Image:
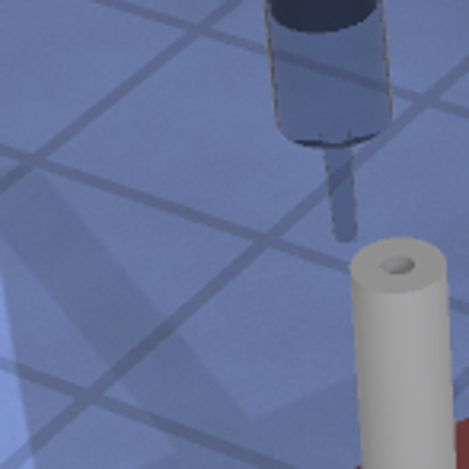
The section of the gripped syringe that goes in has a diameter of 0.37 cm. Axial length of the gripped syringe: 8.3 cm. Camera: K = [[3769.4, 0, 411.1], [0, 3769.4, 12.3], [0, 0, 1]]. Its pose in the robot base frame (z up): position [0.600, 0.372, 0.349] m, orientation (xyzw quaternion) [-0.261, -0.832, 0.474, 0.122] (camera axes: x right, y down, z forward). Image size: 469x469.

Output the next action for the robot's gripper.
Move the gripped syringe 6 mm right and 4 mm away from the camera. Then guide it straight in.
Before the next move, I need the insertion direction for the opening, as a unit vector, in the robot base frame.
[0.00, 0.00, -1.00]
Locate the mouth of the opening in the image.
[398, 265]
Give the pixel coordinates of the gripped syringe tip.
[345, 236]
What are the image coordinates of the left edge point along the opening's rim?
[381, 266]
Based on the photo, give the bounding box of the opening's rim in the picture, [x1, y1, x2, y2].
[381, 255, 414, 274]
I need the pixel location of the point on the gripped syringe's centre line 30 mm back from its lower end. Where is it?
[326, 37]
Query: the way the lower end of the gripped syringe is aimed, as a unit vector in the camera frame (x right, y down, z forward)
[0.07, 0.84, 0.54]
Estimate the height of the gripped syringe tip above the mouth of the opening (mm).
8 mm
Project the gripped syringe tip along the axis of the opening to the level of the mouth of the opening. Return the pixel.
[349, 286]
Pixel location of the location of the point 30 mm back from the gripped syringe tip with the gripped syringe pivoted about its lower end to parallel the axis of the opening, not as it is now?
[332, 33]
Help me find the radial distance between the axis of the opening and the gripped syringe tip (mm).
7 mm
